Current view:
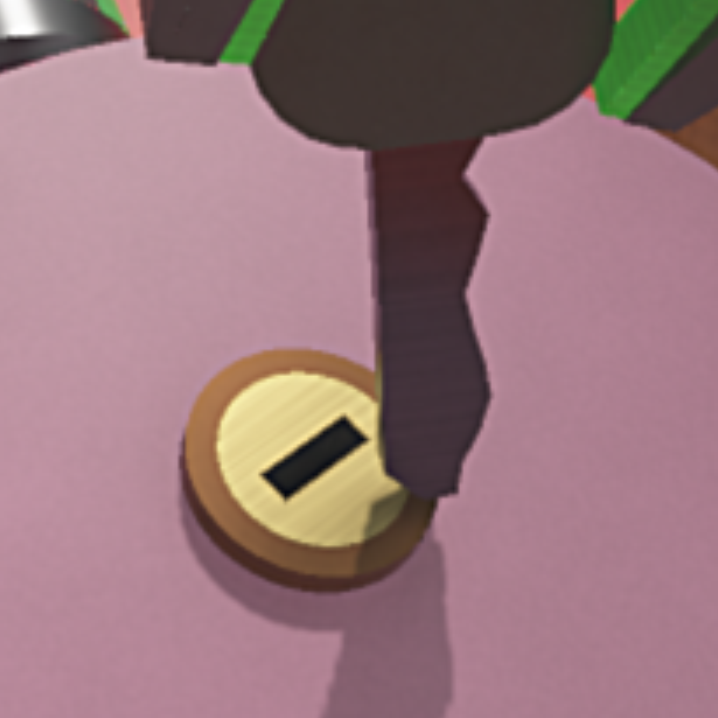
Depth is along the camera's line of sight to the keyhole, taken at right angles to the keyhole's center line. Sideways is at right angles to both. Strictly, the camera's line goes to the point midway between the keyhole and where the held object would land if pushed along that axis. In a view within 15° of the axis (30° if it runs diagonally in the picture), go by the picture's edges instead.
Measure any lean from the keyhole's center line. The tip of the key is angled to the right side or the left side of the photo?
It is angled to the right side.
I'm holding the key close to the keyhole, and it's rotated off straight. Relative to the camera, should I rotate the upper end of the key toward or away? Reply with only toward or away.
toward
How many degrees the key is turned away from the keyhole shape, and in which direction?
36° clockwise
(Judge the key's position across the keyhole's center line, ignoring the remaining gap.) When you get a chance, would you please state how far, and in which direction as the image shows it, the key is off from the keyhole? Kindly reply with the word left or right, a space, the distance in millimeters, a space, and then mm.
right 9 mm
